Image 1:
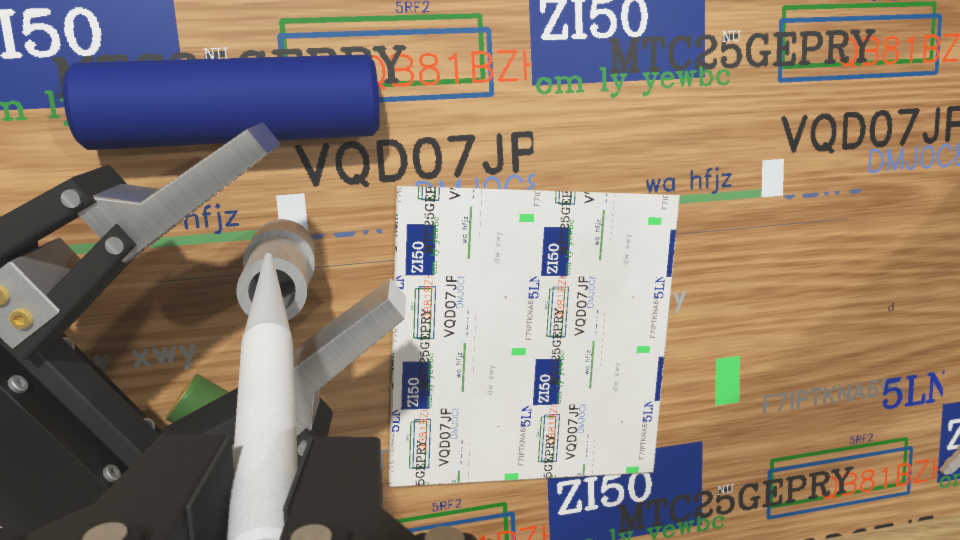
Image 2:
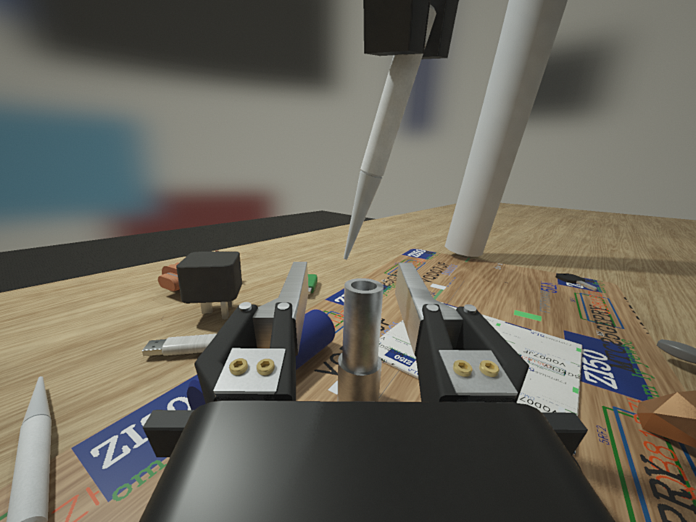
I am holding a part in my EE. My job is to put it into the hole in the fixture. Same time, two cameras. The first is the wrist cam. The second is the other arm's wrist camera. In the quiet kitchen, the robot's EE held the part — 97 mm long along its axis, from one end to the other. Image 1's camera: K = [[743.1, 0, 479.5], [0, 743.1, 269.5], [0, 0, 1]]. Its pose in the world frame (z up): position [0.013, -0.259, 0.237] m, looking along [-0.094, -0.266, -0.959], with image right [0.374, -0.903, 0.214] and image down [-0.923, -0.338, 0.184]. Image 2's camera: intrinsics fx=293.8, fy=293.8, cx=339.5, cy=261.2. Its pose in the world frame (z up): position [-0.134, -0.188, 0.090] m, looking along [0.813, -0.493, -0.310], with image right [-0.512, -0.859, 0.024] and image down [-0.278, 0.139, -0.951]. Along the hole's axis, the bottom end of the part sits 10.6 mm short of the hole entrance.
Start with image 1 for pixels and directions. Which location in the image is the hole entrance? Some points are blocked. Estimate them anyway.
[272, 291]
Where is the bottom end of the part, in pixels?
[268, 256]
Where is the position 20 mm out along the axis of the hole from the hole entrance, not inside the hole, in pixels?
[267, 308]
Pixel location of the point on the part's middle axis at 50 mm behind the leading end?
[266, 367]
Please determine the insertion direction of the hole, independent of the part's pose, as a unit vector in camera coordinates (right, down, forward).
[-0.21, -0.18, 0.96]
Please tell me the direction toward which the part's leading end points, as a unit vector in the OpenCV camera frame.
[-0.24, -0.44, 0.86]
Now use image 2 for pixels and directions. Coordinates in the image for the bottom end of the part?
[345, 258]
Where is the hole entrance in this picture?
[363, 285]
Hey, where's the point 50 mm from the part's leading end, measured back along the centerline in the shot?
[378, 150]
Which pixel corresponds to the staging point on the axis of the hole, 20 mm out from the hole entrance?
[366, 243]
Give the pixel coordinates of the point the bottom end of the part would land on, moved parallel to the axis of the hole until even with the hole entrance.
[344, 279]
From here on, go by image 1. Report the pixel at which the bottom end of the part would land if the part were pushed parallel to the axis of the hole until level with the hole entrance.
[271, 249]
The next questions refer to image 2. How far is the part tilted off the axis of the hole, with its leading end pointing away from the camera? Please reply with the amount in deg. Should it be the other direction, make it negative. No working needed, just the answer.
7
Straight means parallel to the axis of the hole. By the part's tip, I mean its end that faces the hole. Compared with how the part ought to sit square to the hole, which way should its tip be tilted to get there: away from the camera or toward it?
Toward it
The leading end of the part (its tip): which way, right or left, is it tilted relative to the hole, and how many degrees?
Left, 14°
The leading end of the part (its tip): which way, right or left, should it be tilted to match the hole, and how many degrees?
Right, 14°
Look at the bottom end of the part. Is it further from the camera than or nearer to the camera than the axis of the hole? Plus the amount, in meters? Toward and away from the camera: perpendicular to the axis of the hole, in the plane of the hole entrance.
Further, 0.0064 m
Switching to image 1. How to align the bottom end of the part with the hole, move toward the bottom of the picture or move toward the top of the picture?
Down
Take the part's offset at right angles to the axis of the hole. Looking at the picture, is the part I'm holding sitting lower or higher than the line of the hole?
higher
